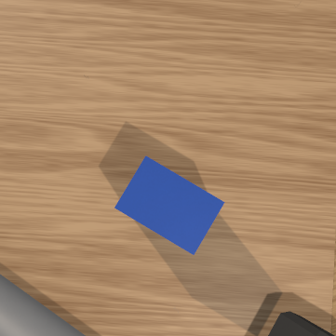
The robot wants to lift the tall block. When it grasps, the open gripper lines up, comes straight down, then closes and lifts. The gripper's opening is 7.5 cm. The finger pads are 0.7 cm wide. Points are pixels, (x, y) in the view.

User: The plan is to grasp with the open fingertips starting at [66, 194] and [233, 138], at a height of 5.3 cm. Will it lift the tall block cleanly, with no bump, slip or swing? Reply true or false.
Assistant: false
